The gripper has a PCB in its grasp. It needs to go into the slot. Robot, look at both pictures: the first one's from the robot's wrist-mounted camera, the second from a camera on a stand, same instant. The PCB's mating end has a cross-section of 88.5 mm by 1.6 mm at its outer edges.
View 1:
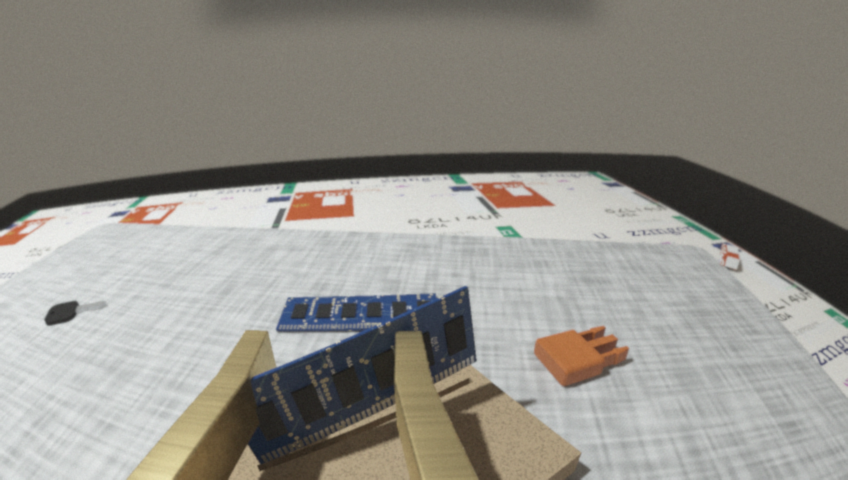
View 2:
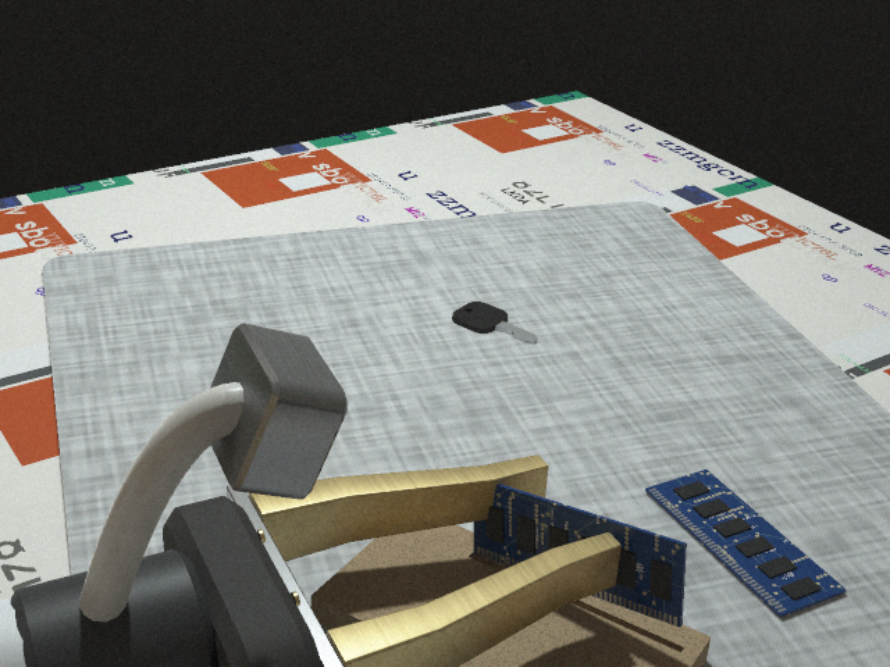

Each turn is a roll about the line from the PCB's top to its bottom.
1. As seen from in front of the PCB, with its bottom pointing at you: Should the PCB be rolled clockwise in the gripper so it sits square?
no

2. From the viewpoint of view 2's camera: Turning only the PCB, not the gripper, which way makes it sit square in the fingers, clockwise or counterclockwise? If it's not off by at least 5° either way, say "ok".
clockwise
